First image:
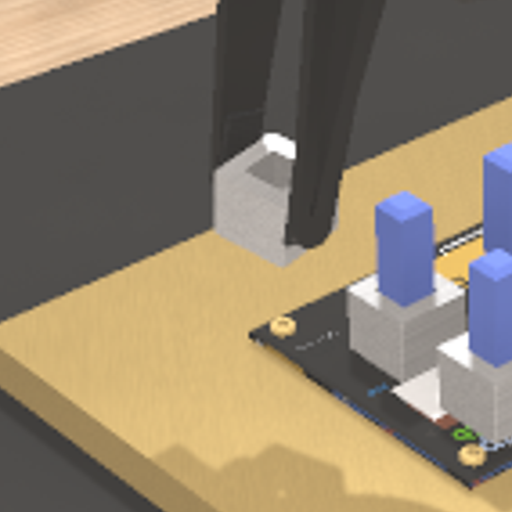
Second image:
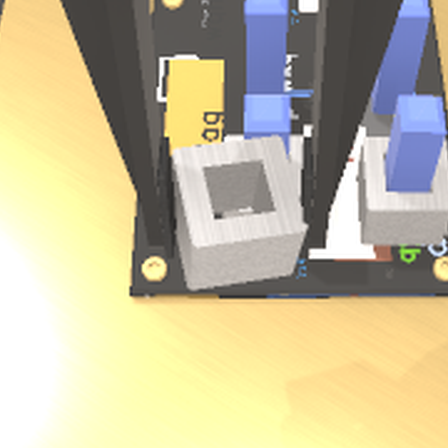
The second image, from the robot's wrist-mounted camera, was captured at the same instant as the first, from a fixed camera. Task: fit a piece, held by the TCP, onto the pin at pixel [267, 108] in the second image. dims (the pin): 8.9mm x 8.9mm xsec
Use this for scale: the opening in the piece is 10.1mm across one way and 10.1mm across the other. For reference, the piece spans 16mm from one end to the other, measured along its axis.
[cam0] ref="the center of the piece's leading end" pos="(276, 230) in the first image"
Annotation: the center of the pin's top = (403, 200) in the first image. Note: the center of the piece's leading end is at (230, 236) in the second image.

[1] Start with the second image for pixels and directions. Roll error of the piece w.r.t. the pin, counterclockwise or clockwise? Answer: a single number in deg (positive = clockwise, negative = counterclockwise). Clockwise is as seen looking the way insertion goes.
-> -13
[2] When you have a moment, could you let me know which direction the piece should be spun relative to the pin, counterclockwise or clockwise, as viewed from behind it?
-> Clockwise
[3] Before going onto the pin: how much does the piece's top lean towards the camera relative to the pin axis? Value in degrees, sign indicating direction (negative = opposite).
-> 0
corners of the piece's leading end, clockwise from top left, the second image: (168, 198), (269, 184), (294, 275), (188, 291)
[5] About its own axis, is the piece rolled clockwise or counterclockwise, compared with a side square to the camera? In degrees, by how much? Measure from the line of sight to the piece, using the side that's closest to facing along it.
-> counterclockwise, 21°
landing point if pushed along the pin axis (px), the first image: (276, 236)
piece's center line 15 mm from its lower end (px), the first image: (278, 173)
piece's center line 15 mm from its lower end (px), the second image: (238, 191)
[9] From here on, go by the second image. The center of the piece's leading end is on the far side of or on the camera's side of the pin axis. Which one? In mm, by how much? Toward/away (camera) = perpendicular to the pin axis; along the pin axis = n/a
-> camera's side, 29 mm
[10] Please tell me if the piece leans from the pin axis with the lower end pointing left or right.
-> left
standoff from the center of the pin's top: 1 mm
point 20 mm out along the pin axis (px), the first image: (401, 119)
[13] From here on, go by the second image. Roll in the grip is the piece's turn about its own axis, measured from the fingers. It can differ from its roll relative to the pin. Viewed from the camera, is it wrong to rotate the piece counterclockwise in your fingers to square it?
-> Yes
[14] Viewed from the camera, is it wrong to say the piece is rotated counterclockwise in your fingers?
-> No
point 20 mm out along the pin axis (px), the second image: (268, 41)
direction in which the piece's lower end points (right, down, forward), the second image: [-0.11, 0.49, 0.86]
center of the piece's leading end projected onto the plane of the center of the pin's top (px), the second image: (230, 239)
